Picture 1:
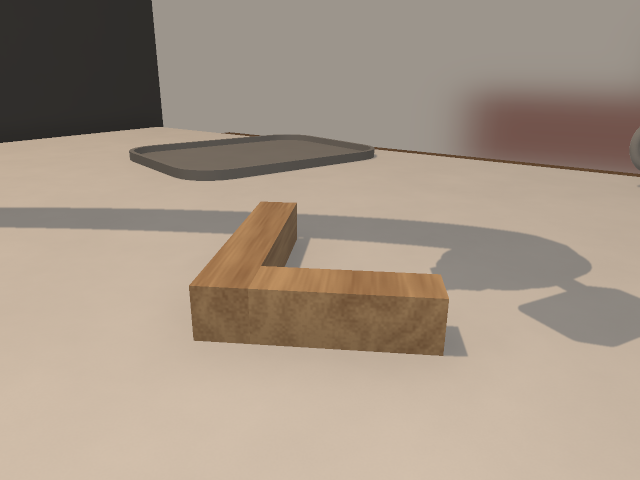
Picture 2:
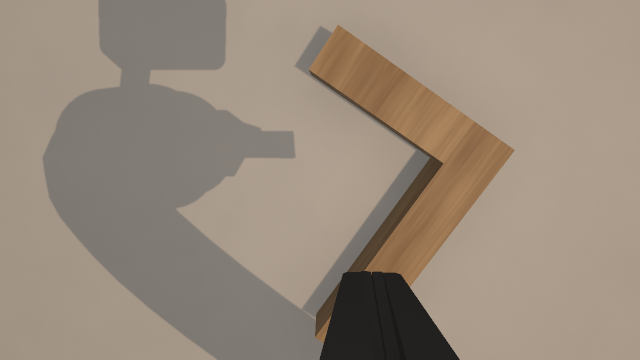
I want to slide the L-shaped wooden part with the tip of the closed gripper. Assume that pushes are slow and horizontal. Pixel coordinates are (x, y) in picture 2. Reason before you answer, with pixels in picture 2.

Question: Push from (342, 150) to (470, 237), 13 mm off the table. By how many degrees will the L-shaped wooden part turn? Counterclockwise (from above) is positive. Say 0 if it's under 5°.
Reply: Center of mass: (399, 189)
The line of the push goes through the center of mass.
That leaves almost no lever to turn it.
Answer: 0
